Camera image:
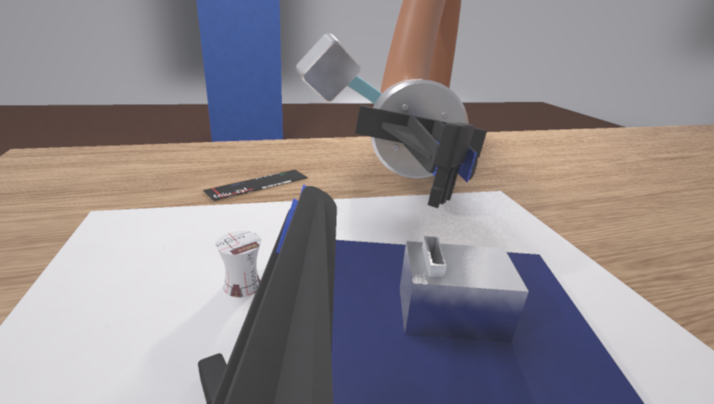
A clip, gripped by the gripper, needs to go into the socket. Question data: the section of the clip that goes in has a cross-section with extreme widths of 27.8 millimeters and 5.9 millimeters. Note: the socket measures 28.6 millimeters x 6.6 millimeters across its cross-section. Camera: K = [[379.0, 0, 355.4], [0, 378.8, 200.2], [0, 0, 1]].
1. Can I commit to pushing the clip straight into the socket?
Not yet. Swing the clip's tail end 5 degrees left and 10 degrees towards the camera, pivoting on its leading end. Twist it 29 degrees counterclockwise, as seen from its tail end. Move the clip 2.2 mm right and 0.9 mm towards the camera. Then slide it straight in.

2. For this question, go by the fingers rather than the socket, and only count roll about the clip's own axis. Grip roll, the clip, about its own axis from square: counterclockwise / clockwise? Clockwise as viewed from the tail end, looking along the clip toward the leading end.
Clockwise

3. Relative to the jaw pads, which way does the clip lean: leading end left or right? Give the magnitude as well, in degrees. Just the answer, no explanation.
0 degrees
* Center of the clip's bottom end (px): [439, 202]
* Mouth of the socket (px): [434, 250]
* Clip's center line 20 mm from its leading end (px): [448, 168]
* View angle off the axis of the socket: 58 degrees
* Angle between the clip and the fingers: 90 degrees
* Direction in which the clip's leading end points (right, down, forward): [-0.19, 0.93, 0.31]
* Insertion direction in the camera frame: [-0.06, 0.89, 0.44]
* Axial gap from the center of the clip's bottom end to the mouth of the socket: 31.1 mm
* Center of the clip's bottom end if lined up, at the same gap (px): [443, 203]
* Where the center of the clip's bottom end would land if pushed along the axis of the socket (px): [431, 248]
